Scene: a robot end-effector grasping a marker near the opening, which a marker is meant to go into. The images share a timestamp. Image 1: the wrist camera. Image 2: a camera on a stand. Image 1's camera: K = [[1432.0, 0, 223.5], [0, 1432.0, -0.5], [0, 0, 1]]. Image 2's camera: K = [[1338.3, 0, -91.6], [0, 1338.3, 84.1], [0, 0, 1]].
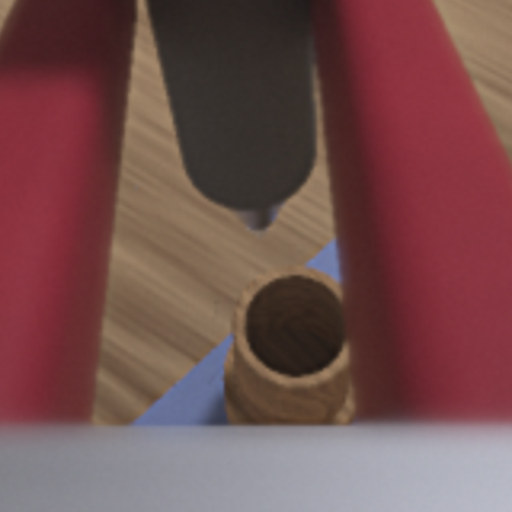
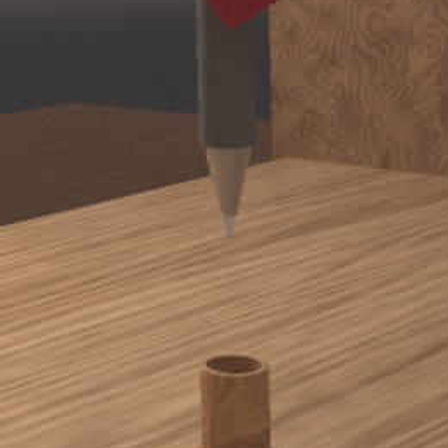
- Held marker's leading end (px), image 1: (260, 232)
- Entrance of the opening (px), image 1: (295, 325)
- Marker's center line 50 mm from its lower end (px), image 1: (236, 47)
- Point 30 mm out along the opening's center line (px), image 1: (300, 253)
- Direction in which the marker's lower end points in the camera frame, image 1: [0.07, 0.50, 0.87]
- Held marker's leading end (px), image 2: (229, 237)
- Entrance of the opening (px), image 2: (234, 364)
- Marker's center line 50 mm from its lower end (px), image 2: (226, 57)
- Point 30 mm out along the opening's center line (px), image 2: (231, 260)
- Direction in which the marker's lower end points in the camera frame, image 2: [0.05, 0.99, 0.16]
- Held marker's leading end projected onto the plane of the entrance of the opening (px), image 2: (232, 370)
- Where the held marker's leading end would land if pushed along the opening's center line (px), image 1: (260, 326)

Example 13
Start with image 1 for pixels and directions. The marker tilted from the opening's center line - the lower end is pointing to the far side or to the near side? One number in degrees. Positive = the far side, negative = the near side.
+1

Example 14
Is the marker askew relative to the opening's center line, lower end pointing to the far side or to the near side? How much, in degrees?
Far side, 1°

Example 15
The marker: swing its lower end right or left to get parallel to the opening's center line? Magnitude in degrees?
Left, 2°

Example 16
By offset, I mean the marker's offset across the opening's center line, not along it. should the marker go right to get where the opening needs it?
yes

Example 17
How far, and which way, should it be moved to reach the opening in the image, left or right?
5 mm right
